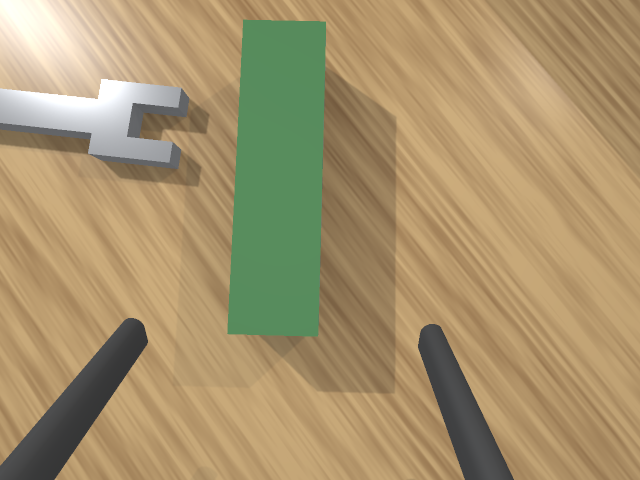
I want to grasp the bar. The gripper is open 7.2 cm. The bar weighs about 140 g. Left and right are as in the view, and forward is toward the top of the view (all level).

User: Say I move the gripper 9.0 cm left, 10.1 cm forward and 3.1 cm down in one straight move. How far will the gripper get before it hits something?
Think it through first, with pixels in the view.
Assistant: Path of the gripper's tip: [282, 334] to [62, 53]
Height above the table: 7.7 cm to 4.6 cm
Nothing is in the way.
Answer: All the way

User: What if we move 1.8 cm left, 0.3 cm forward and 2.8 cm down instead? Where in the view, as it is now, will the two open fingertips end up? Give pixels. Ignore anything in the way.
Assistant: [137, 308] and [343, 312]

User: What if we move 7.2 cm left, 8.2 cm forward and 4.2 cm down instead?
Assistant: [35, 110] and [209, 113]

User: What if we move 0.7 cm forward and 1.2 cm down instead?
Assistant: [169, 302] and [406, 307]

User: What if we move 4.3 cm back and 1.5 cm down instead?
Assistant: [165, 471] and [408, 477]

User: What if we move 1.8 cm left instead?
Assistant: [80, 332] and [351, 337]
